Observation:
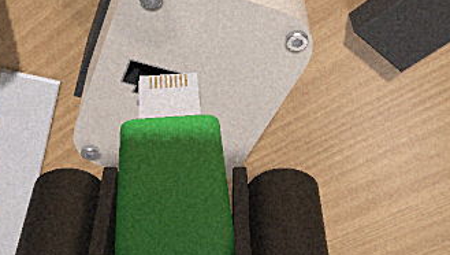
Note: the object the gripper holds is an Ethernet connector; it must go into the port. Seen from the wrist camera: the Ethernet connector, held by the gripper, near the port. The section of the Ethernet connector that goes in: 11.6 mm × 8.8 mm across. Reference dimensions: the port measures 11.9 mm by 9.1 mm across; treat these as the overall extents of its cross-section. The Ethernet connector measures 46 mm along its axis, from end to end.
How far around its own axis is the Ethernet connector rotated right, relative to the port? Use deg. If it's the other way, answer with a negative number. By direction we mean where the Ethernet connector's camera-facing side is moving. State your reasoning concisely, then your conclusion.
Across its tip, its midline runs from (140, 87) to (197, 83)
Matched to the port, that would run from (141, 79) to (195, 90)
So it's rolled about 21° left
Answer: -21
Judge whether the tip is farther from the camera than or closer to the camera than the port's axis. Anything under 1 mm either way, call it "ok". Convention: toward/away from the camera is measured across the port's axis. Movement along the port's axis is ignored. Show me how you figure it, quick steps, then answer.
Tip at (168, 85), port at (152, 77)
Gap along the axis ≈ 7.3 mm
Pushed straight in, it lands at (170, 61)
Its miss has a component of 18.0 px closer to the camera
Scale that way ≈ 3.33 px/mm
Offset = 18.0 / 3.33 = 5.4 mm
Answer: Closer
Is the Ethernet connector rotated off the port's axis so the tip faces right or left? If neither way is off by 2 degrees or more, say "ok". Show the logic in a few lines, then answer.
Tip at (168, 85)
30 mm back along its center line: (174, 211)
If it were straight, that would be at (159, 213)
The difference has a component of 15.1 px right
At about 6.01 px/mm, that's 15.1 / 6.01 = 2.5 mm
Its tail end leans asin(2.5 / 30) = 5° that way, so its tip points left
Answer: Left
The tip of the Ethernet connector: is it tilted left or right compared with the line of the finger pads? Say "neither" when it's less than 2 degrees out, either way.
Left
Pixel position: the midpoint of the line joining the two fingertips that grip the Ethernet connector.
(176, 186)
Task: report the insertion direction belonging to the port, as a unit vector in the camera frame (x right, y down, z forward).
[-0.01, -0.64, 0.77]
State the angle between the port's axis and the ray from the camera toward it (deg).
45
